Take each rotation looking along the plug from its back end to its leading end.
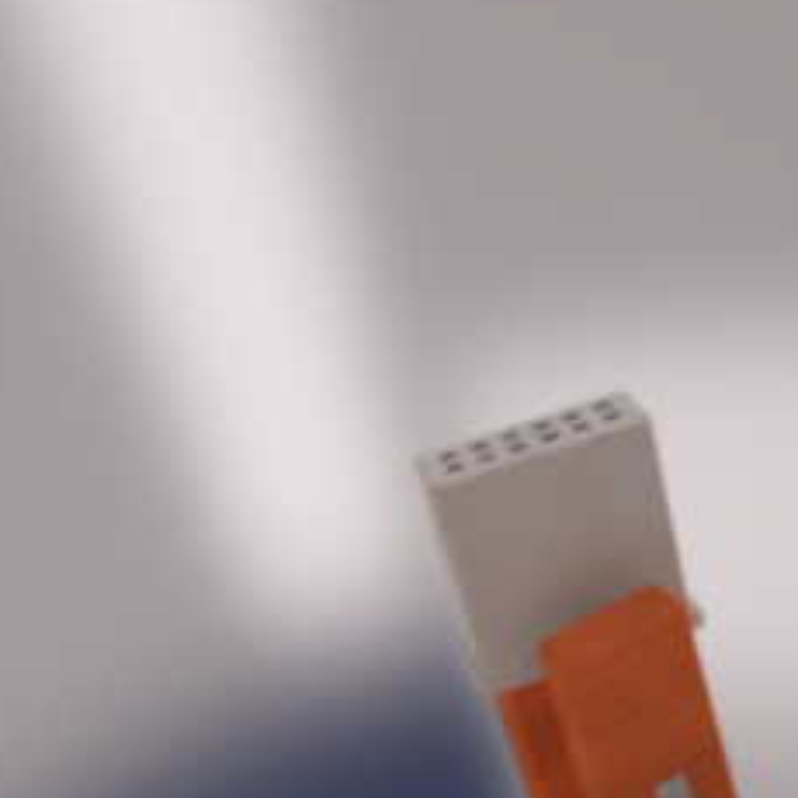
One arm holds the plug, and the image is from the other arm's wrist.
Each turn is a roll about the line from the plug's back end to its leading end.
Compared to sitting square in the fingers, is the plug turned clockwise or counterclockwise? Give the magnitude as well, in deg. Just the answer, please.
counterclockwise, 14 degrees

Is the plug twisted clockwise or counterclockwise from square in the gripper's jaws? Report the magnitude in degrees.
counterclockwise, 14 degrees
